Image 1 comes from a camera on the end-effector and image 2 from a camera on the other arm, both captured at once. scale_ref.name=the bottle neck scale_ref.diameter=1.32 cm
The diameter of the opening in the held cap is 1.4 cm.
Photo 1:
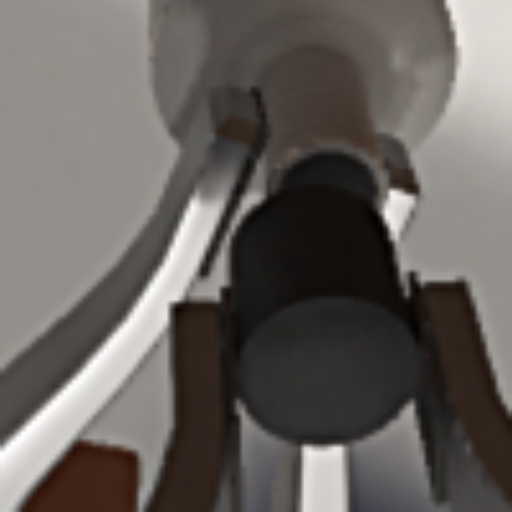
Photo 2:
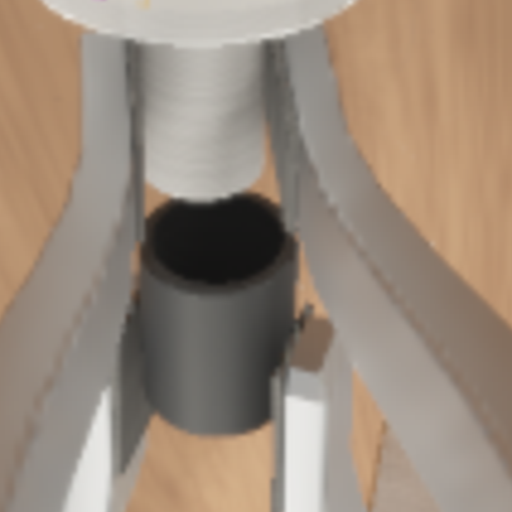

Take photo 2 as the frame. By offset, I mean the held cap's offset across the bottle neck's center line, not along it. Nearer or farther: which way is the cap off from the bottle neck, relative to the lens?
Nearer

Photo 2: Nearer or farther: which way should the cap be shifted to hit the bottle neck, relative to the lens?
Farther

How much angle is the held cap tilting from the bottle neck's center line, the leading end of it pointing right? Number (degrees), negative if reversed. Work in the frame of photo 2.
-1

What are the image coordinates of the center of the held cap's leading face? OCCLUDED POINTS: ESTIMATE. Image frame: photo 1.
[310, 254]

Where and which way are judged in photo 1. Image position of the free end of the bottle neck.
[327, 194]

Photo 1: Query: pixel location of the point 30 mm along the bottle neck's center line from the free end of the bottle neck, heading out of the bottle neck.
[360, 386]

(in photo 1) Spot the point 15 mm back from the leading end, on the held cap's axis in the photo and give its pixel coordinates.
[324, 346]

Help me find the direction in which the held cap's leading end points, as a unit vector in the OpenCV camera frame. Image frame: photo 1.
[-0.11, -0.41, 0.91]

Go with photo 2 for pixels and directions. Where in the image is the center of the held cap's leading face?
[217, 237]

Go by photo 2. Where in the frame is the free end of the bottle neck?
[201, 162]

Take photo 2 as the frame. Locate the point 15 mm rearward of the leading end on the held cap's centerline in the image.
[219, 348]

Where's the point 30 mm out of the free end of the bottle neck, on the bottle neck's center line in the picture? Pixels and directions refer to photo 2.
[202, 388]

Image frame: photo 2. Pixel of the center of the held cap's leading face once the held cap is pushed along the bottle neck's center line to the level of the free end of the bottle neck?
[217, 178]

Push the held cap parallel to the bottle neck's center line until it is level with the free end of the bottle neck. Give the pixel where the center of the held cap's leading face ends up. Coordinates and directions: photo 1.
[304, 212]

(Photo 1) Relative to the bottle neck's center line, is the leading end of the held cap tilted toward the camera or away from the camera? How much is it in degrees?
Away, 2 deg

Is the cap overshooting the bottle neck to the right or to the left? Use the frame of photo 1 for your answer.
left

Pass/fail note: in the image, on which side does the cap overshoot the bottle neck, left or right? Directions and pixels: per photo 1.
Left
